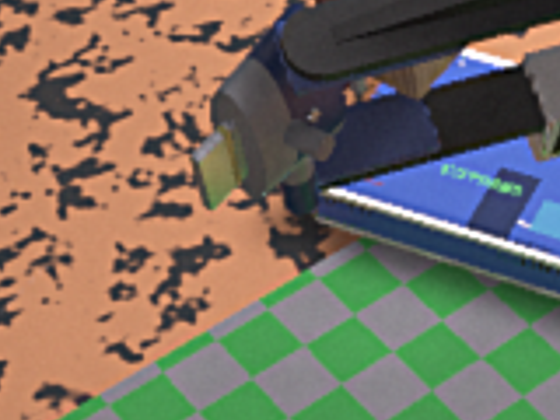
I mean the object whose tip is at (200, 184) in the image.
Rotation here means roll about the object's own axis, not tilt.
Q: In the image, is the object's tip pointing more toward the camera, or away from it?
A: Toward
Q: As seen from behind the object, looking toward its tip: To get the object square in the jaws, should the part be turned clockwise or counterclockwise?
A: Counterclockwise
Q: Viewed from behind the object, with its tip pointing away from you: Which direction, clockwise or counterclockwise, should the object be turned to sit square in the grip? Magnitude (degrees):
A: Counterclockwise, 18°
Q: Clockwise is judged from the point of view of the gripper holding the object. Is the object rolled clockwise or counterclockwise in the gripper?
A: Clockwise
